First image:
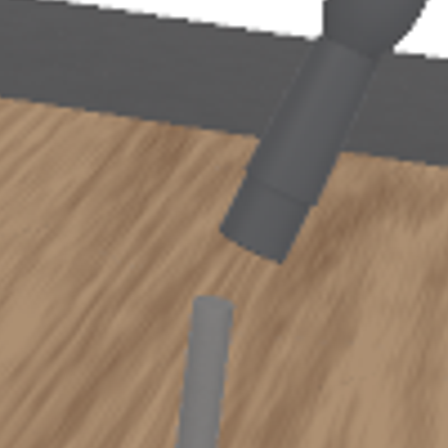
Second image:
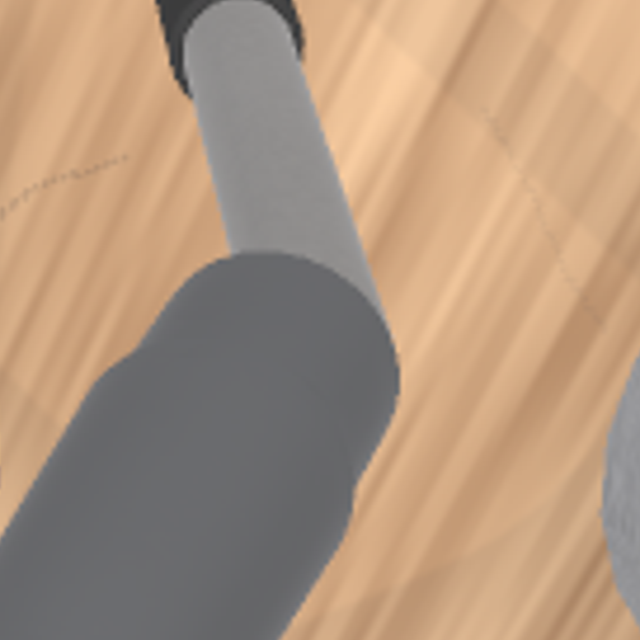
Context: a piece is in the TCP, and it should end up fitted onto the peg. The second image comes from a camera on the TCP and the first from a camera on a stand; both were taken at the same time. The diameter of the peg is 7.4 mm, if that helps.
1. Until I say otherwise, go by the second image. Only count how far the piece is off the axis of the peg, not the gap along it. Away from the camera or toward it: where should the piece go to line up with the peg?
Away from it
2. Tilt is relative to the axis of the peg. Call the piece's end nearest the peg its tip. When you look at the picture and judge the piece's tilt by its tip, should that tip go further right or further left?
The tip should go further left.
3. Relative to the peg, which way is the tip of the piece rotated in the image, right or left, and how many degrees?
Right, 21 degrees
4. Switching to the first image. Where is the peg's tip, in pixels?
x=213, y=302
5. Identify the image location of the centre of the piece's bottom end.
x=250, y=247
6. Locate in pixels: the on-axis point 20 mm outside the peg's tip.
x=226, y=194
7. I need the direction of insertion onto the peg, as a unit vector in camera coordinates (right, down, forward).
[-0.11, 0.97, 0.22]
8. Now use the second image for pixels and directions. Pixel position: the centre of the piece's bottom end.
x=277, y=367
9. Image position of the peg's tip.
x=326, y=357
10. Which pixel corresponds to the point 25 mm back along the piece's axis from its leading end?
x=127, y=608
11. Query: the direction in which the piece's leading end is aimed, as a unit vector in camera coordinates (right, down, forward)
[0.35, -0.56, 0.75]
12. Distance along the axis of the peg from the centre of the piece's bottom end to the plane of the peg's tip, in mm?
12.0 mm
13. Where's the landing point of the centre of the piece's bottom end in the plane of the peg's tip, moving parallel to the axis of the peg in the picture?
x=254, y=278
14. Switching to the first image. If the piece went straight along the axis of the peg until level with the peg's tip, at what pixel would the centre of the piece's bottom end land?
x=242, y=312
